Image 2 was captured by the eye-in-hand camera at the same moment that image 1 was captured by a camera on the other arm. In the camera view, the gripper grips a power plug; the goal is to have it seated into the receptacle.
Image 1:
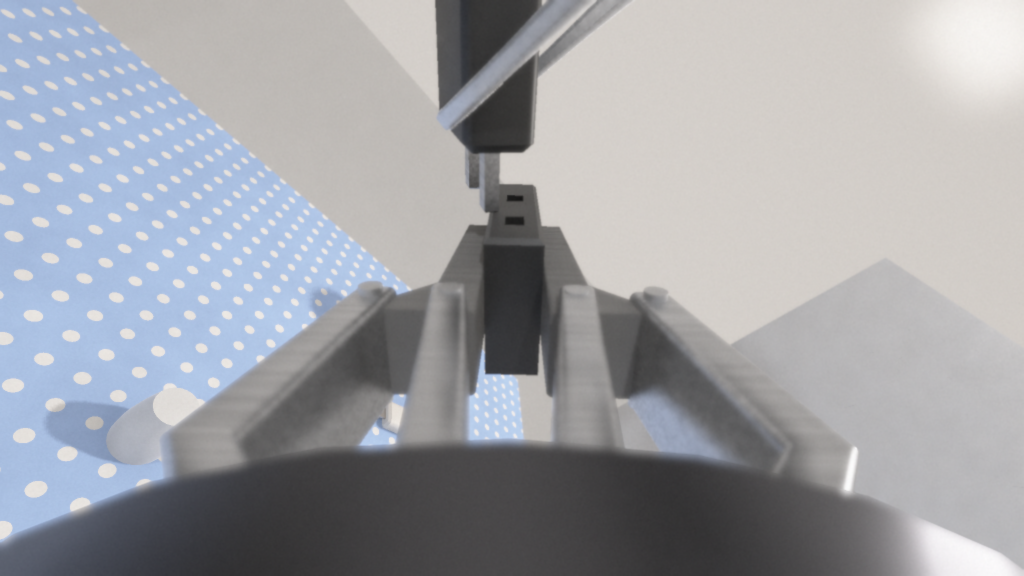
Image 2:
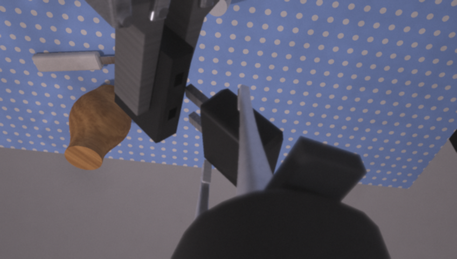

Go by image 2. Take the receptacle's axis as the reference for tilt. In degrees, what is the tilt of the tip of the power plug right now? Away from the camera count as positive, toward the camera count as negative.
+2.8°

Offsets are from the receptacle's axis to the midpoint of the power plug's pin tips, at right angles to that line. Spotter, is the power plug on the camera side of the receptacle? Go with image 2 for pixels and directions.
No

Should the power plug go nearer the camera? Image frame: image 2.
Yes

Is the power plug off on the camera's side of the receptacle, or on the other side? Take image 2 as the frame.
the other side

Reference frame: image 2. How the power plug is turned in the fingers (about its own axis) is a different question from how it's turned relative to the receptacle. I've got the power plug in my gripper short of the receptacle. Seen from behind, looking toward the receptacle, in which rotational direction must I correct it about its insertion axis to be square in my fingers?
Clockwise

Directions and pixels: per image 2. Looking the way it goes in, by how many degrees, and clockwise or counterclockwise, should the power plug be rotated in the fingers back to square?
It should be rotated 26.6° clockwise back to square.

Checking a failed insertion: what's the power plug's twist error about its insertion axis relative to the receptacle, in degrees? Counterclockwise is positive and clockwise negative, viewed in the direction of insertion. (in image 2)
16.1°

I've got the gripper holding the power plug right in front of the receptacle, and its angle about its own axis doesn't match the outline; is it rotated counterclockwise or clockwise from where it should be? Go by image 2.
It's rotated 16.1° counterclockwise from where it should be.
